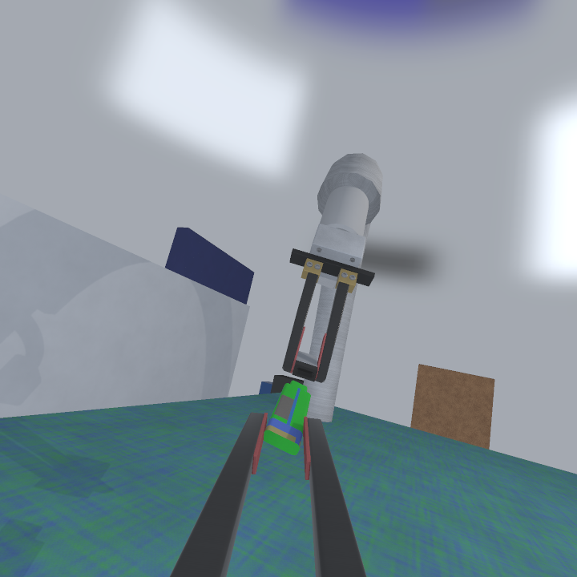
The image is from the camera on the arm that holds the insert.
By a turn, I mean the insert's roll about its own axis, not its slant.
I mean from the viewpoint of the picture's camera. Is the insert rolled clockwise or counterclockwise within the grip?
clockwise
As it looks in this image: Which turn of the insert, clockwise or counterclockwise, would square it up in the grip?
counterclockwise
